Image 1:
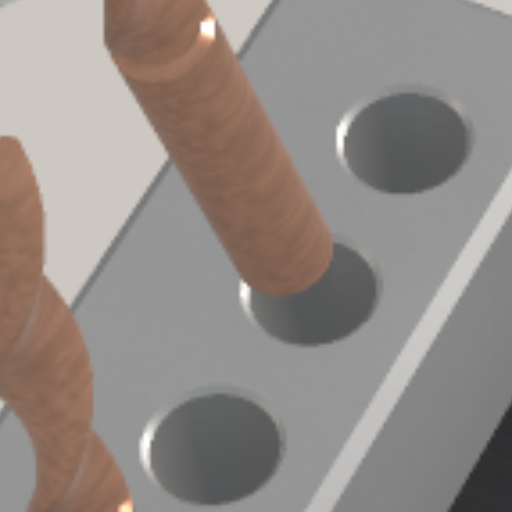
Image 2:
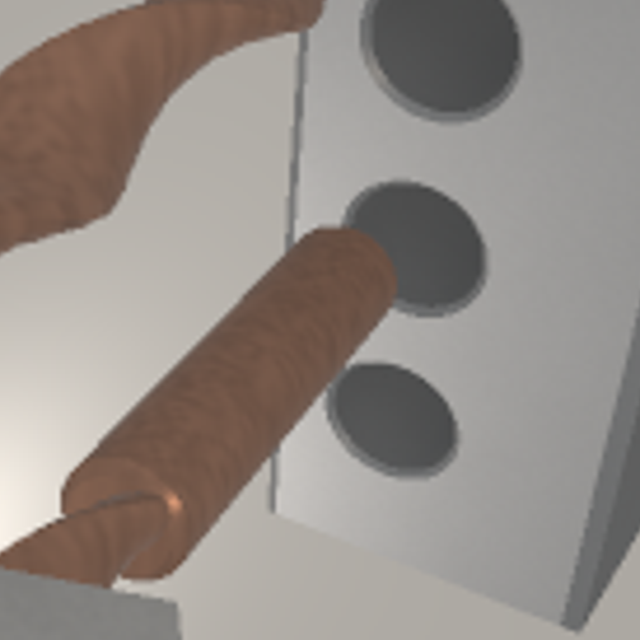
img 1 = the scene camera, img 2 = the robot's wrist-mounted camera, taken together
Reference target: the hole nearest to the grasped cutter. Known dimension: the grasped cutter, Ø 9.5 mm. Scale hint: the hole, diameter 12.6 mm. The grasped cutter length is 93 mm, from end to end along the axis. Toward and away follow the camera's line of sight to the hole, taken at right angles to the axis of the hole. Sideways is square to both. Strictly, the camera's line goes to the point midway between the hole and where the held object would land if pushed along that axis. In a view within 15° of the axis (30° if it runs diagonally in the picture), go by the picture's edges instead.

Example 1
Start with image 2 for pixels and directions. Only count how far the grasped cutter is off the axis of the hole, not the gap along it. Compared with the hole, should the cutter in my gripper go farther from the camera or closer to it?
It should go farther from the camera.
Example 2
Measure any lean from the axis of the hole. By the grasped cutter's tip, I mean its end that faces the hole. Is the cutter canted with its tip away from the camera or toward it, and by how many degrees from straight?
Tip away from the camera, 10°
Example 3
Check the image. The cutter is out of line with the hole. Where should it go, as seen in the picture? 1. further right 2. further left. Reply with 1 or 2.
1
